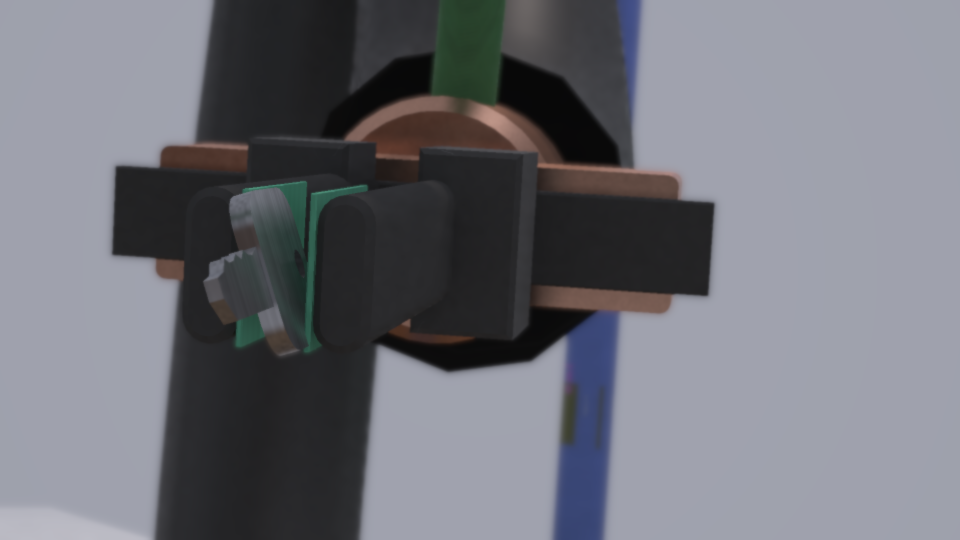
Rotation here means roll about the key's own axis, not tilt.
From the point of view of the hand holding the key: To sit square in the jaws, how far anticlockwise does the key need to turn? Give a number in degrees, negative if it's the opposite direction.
+20
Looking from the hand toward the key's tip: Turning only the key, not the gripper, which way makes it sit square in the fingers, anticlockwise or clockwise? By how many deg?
20° anticlockwise
